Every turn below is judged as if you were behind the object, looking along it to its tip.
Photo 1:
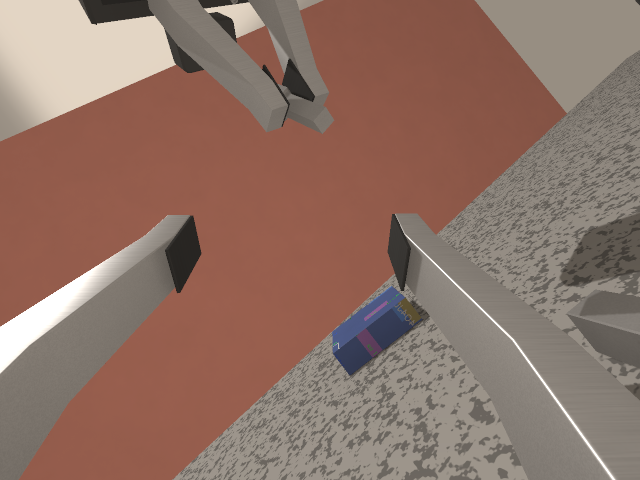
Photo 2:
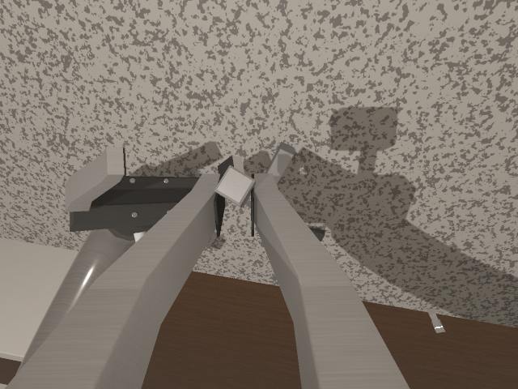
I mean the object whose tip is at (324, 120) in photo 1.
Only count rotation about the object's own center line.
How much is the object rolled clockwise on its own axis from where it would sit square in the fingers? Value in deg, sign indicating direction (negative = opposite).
31.1

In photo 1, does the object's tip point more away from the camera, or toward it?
Toward
